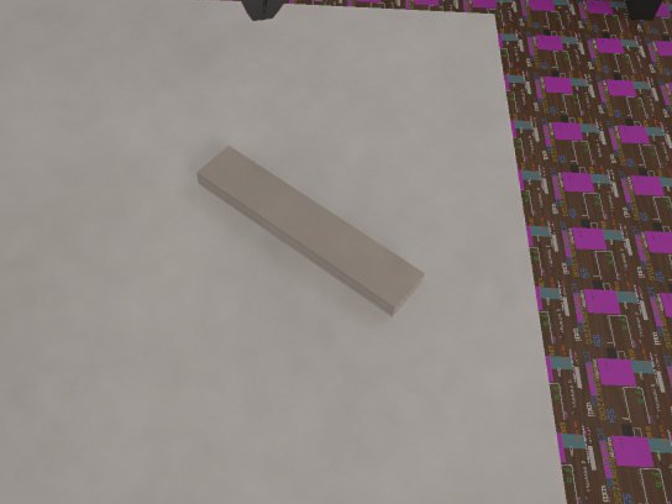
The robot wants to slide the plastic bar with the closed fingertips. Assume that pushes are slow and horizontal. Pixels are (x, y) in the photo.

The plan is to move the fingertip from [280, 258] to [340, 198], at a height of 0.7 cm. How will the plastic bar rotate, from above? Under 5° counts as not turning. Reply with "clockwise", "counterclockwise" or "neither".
counterclockwise
